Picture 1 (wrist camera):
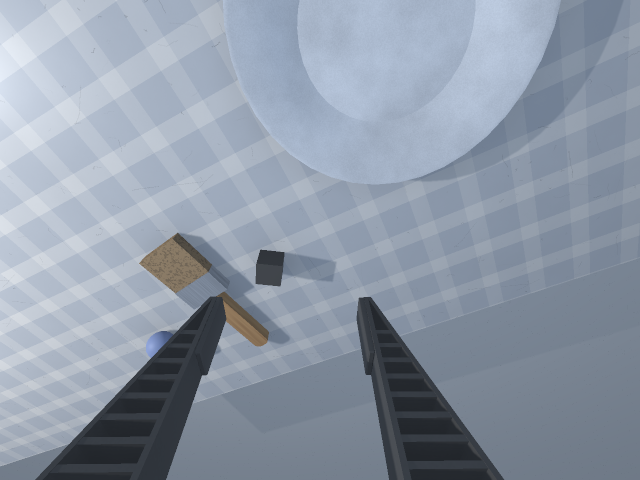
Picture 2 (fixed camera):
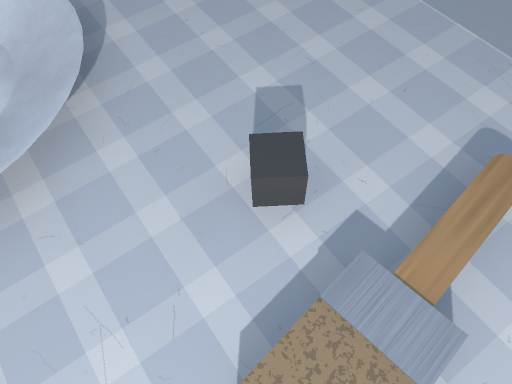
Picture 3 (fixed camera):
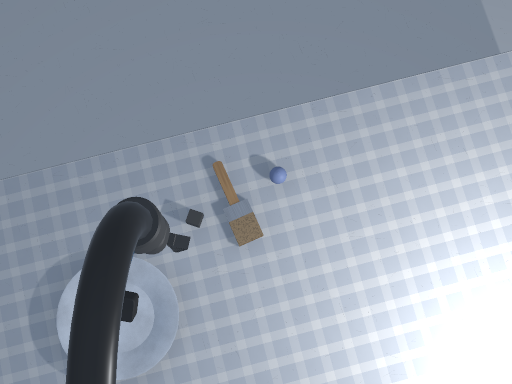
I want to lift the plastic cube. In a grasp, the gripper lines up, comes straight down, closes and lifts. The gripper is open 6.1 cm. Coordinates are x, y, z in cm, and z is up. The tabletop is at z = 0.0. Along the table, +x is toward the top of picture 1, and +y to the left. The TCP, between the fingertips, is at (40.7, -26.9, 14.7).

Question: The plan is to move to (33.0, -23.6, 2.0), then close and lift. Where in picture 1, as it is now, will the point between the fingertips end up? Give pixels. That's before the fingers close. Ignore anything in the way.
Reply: (269, 275)

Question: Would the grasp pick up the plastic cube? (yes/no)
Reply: yes

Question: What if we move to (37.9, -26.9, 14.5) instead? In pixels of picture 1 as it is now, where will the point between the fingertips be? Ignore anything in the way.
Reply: (294, 346)

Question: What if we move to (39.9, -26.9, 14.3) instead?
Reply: (292, 314)

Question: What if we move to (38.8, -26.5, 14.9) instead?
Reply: (285, 339)

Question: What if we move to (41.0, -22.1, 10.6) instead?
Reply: (212, 253)

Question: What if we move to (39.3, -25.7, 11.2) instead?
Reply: (276, 283)

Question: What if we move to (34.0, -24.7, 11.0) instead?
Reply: (268, 344)

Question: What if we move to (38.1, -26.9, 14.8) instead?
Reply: (293, 348)

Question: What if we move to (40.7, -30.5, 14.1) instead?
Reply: (367, 298)
